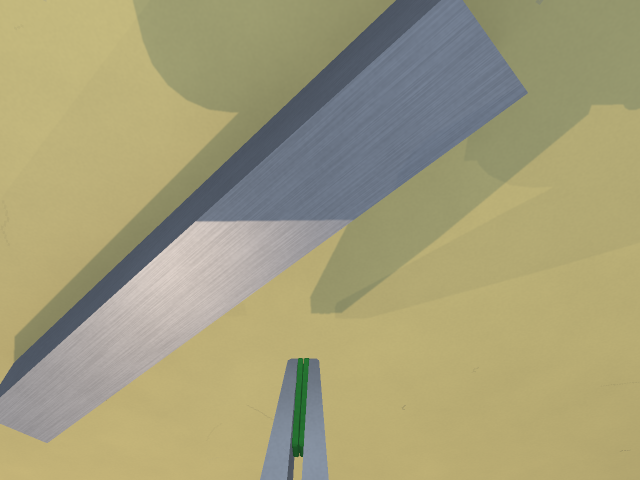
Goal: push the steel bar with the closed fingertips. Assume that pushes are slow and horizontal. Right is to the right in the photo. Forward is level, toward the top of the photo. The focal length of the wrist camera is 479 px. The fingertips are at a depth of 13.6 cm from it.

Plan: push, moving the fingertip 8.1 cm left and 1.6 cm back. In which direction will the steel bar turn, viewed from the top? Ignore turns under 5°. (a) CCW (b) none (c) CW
c

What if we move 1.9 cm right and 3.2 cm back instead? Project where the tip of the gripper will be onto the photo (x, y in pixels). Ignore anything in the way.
[366, 425]

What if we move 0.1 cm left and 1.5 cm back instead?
[300, 393]

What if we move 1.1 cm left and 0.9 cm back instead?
[268, 382]

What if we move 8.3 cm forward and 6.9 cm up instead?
[225, 445]
